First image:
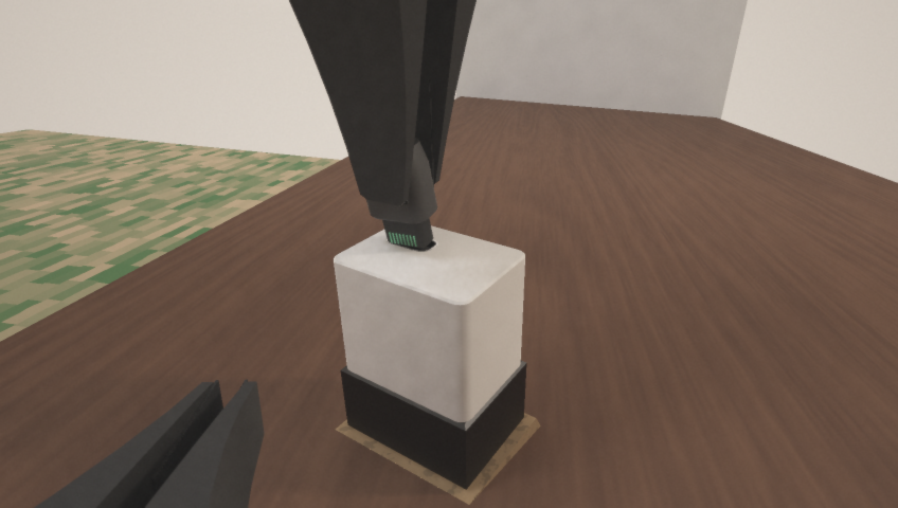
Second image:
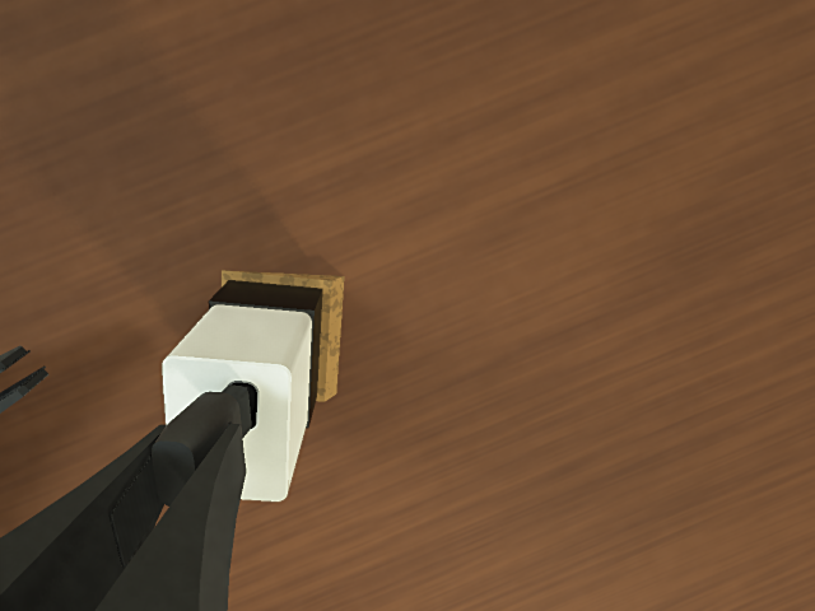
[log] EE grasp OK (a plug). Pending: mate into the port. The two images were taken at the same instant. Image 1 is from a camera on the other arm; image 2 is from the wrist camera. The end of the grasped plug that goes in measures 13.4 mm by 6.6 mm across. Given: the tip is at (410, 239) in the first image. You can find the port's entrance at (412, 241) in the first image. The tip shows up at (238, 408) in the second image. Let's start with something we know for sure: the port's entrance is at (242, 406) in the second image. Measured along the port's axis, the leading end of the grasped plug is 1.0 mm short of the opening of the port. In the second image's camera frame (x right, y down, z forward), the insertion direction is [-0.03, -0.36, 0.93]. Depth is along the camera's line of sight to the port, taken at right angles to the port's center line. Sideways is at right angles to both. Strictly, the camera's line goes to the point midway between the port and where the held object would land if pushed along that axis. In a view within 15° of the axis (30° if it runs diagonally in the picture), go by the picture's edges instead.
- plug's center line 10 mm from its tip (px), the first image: (403, 208)
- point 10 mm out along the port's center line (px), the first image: (410, 209)
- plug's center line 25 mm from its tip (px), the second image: (185, 464)
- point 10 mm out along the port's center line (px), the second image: (231, 428)
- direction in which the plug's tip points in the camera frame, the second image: [0.14, -0.29, 0.95]
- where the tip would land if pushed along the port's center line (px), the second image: (239, 406)
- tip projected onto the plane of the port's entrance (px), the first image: (410, 242)
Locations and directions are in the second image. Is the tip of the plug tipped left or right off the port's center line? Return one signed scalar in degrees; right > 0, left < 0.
10
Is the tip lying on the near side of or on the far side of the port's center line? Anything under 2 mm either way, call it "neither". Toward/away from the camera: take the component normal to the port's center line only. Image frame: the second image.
neither
